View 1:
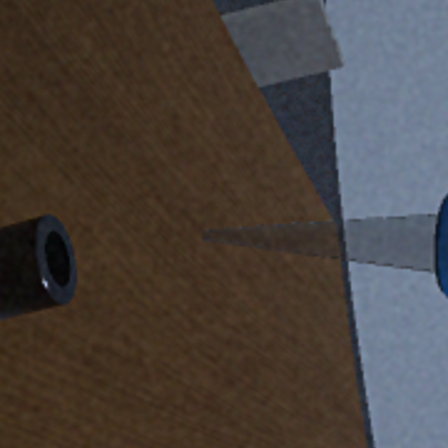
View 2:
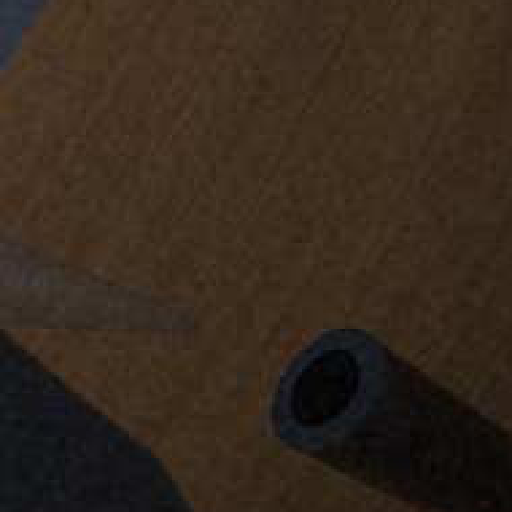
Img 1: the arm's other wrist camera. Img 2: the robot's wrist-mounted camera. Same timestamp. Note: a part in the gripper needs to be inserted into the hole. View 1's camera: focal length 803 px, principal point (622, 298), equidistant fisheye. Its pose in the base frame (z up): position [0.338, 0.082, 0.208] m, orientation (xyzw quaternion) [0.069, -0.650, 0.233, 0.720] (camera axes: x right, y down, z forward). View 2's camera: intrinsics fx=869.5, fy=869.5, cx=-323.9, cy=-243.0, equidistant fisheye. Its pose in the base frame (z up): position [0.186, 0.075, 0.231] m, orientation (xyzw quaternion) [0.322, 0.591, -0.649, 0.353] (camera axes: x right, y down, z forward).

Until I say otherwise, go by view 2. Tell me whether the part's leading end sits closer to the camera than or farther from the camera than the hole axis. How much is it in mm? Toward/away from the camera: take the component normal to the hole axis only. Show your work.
View 2: tip at (192, 325), hole at (324, 387)
View 1: tip at (204, 235), hole at (58, 259)
Let g be the gap along the axis, d the offset away from view 2's camera, and s the offset downward in view 2
s ≈ 2.0 mm
In view 2 it looks 19.1 mm out along the axis: 0.62 g + 0.78 d - 0.01 s = 19.1
In view 1 it looks 30.4 mm out along the axis: 0.9 g + 0.18 d - 0.39 s = 30.4
Solving: g = 35.4 mm, d = -3.6 mm
Final answer: 3.6 mm closer
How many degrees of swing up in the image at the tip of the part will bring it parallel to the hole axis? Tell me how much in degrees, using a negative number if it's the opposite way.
-10
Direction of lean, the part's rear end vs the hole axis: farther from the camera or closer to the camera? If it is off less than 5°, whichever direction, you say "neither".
Closer
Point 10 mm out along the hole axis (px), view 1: (97, 248)
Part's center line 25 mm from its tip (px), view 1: (315, 238)
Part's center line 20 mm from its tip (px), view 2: (99, 305)
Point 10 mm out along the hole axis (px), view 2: (290, 367)
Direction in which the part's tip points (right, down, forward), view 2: [0.84, 0.50, 0.20]
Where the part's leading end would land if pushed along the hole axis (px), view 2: (330, 408)
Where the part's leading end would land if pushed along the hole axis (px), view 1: (54, 271)
